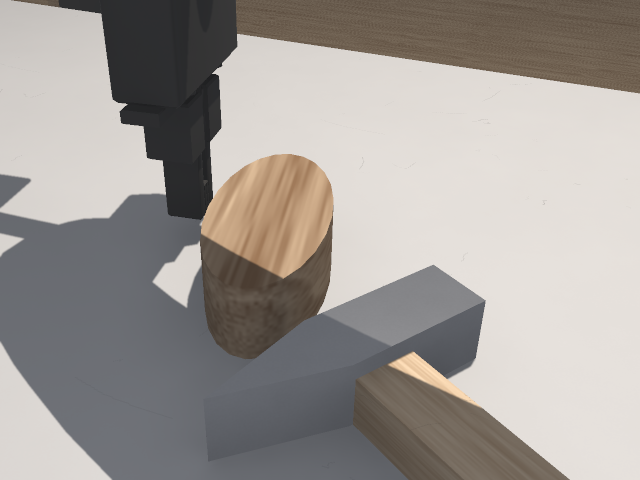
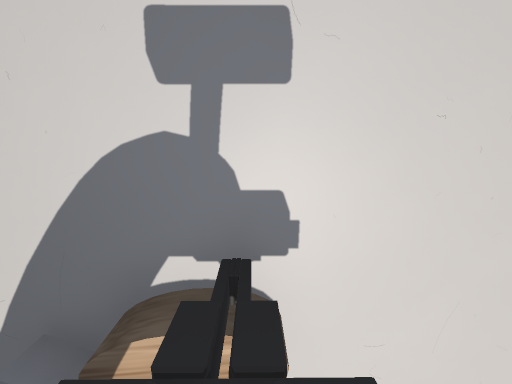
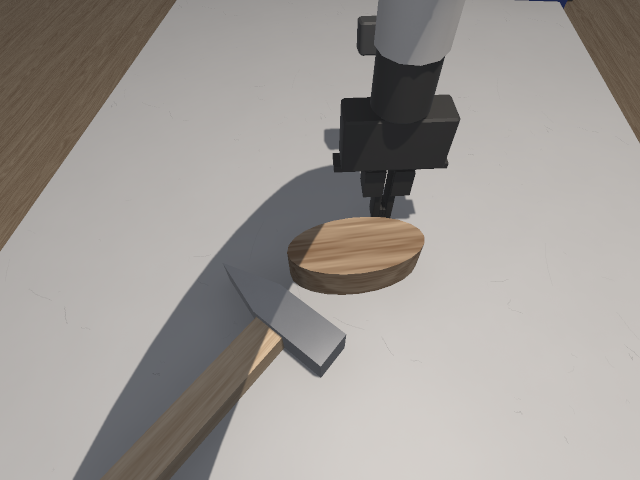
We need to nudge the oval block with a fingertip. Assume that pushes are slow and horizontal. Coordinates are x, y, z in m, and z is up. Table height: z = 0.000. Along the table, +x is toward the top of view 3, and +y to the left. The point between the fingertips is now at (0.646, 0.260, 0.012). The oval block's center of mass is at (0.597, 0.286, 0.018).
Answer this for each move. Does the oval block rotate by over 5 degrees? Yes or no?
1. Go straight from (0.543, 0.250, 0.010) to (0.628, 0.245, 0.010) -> Yes
